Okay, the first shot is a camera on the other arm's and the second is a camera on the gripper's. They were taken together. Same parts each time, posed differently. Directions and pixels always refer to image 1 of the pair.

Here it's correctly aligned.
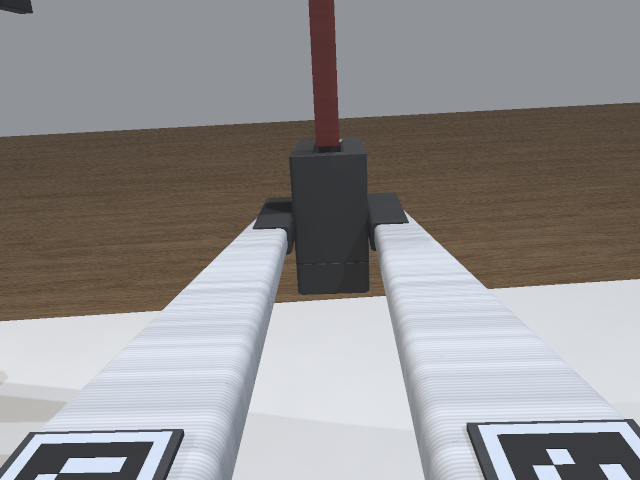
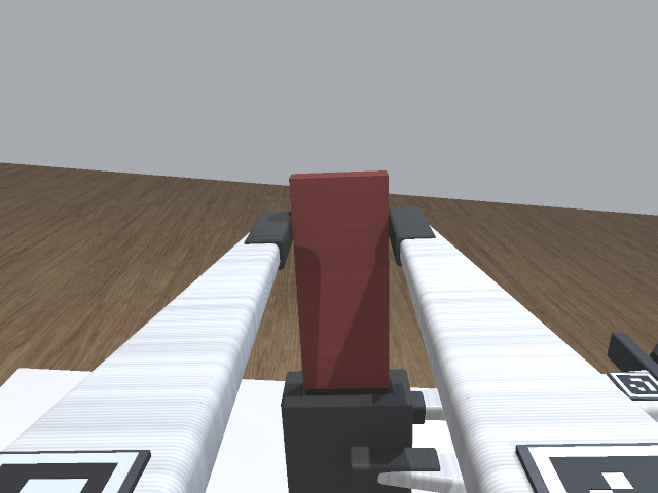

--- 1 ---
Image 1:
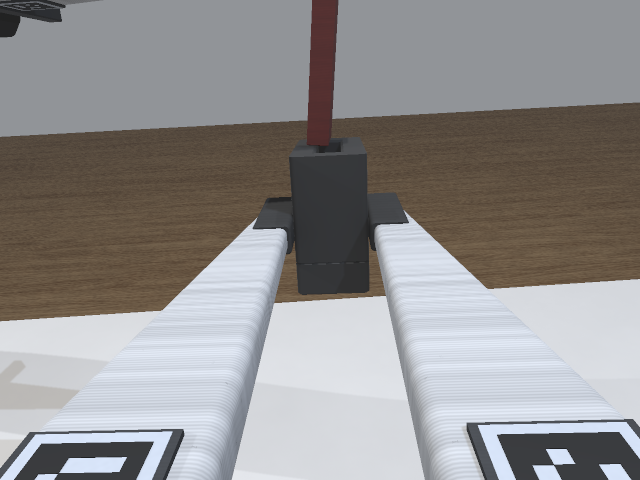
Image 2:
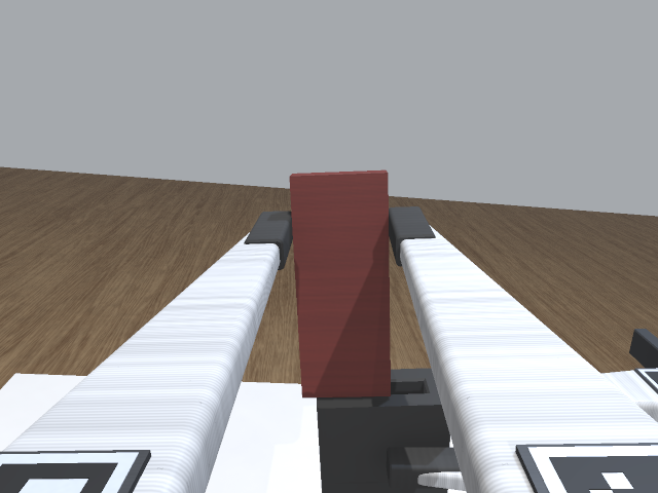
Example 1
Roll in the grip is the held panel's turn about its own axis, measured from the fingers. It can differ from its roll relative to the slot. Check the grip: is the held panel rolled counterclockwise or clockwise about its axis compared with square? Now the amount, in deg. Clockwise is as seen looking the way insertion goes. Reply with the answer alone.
0.0°
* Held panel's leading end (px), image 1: [320, 140]
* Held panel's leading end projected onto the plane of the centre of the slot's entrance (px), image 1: [320, 141]
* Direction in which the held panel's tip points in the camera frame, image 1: [-0.05, 0.95, 0.31]
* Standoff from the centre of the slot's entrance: 0.4 mm

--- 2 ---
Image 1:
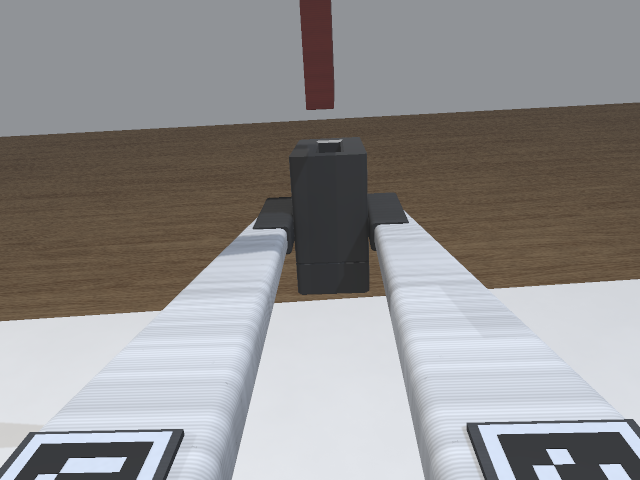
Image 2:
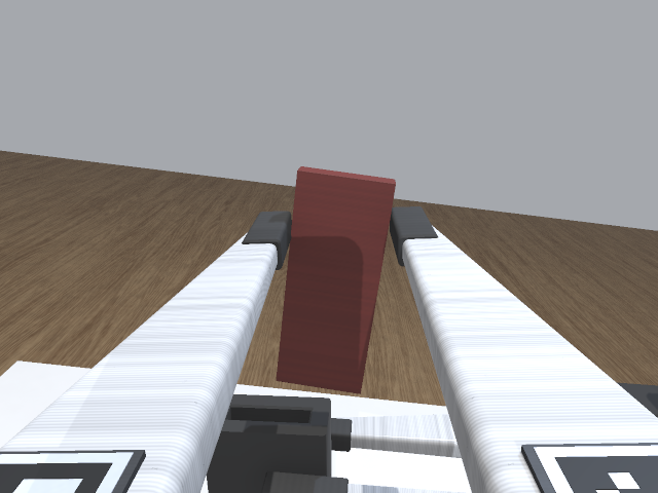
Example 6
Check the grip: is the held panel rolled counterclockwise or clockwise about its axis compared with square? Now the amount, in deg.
3.5° clockwise
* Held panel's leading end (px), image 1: [321, 99]
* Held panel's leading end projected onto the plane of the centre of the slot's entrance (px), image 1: [324, 154]
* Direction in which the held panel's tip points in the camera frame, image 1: [0.05, 0.90, 0.43]
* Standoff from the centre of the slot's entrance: 13.5 mm
